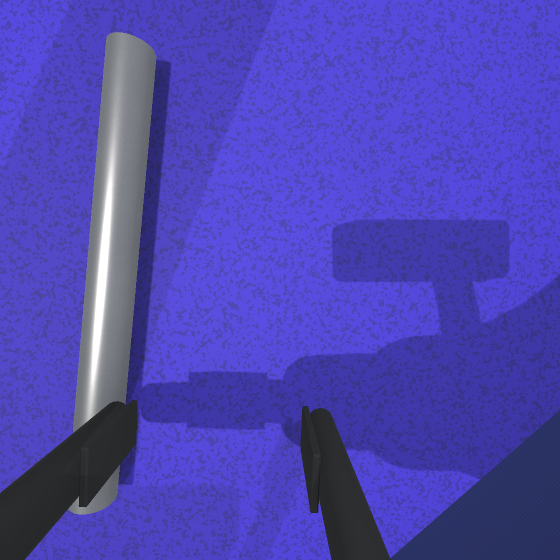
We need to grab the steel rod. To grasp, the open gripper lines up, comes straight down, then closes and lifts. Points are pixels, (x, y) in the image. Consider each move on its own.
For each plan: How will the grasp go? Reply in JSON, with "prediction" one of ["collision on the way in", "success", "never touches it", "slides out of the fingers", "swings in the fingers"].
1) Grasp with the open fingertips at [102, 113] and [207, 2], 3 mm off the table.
{"prediction": "collision on the way in"}
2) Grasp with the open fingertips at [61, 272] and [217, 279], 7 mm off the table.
{"prediction": "success"}
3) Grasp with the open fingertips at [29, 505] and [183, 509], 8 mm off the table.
{"prediction": "swings in the fingers"}
